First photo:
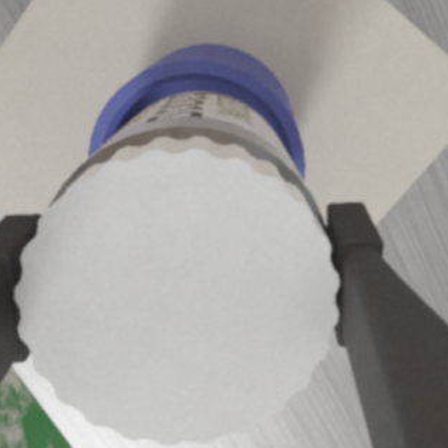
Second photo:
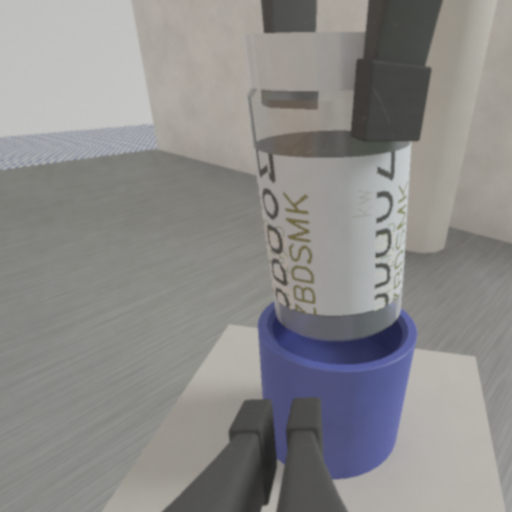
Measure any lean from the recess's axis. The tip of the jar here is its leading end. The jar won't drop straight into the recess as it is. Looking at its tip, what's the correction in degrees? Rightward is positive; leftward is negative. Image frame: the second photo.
-5°
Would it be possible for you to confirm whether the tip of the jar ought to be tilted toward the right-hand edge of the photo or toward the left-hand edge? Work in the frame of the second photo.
It ought to be tilted toward the left-hand edge.
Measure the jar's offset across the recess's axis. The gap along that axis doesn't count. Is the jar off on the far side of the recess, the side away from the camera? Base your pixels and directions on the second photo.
Yes
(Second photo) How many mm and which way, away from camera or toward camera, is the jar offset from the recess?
1.6 mm away from the camera.
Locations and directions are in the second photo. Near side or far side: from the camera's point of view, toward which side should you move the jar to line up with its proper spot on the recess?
Near side
